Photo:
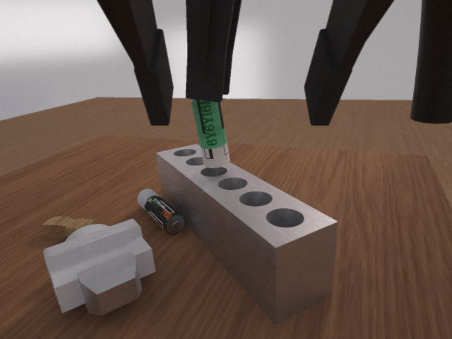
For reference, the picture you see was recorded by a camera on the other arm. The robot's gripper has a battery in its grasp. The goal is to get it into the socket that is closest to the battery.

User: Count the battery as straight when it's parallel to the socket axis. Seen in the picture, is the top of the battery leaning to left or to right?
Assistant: left
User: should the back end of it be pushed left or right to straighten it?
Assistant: right
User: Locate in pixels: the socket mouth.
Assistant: x=213, y=171
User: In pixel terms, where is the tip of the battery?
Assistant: x=217, y=162
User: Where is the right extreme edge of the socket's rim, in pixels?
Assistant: x=227, y=170
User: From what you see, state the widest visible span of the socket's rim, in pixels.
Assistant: 27
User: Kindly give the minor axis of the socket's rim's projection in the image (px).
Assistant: 10
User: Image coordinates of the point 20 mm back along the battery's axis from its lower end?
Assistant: x=212, y=139
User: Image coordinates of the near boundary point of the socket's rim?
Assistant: x=214, y=176
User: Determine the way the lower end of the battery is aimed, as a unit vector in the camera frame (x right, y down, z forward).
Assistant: [0.16, 0.91, 0.38]
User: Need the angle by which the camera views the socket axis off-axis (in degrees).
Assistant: 68.1
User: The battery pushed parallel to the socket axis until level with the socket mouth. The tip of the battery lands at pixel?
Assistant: x=217, y=170
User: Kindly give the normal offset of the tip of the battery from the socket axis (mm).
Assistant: 4
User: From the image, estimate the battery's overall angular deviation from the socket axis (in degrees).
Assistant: 6.0
